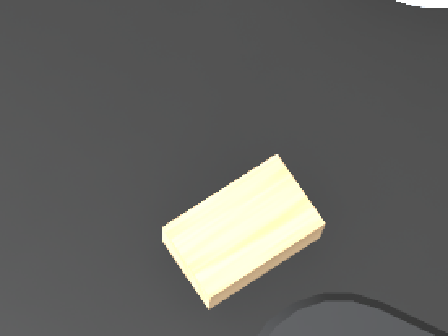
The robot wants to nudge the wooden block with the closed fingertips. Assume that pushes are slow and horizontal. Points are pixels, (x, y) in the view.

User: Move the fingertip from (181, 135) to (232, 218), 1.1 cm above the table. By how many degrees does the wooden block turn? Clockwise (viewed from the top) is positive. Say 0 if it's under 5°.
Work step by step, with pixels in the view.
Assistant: In the view, it goes mostly down.
The center of mass is at (242, 232).
The push's line passes through the center of mass.
Pushing down, through the center of mass, slides it with almost no turn.
Answer: 0
